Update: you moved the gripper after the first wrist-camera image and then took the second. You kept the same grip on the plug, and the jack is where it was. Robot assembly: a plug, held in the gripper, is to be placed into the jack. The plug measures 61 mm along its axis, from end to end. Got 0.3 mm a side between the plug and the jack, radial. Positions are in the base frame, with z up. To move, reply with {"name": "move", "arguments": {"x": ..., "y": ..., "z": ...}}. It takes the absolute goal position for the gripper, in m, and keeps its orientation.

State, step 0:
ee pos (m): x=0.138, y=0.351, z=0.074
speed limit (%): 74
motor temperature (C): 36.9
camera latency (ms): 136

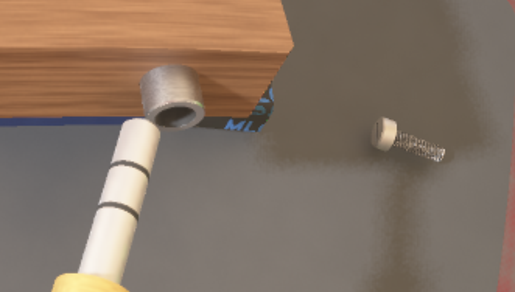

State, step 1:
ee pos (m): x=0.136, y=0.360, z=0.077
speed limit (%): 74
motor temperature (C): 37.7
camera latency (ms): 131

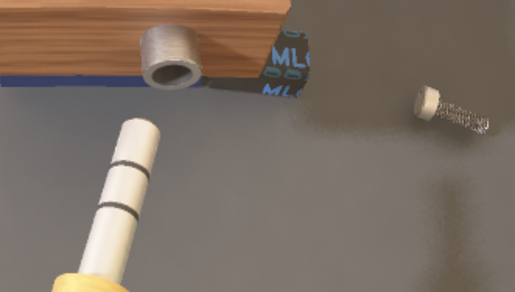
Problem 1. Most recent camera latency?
131 ms

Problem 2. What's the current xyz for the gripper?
x=0.136, y=0.360, z=0.077

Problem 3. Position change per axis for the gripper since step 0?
x=-0.002, y=0.009, z=0.003

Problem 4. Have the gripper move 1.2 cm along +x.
{"name": "move", "arguments": {"x": 0.148, "y": 0.360, "z": 0.077}}
